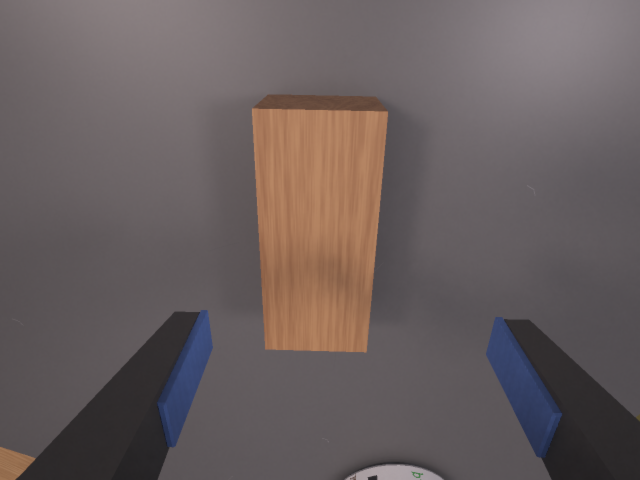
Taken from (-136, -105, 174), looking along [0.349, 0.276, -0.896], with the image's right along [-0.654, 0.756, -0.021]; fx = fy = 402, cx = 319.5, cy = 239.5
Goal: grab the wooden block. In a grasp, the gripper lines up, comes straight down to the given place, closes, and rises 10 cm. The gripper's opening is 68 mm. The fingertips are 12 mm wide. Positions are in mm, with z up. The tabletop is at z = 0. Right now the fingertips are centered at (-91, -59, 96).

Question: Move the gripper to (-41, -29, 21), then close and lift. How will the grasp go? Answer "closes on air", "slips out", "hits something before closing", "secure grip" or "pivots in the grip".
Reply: secure grip

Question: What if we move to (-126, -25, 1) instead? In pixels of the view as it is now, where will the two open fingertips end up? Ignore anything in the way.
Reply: (372, 187) and (524, 190)

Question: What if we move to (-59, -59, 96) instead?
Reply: (144, 399) and (394, 405)
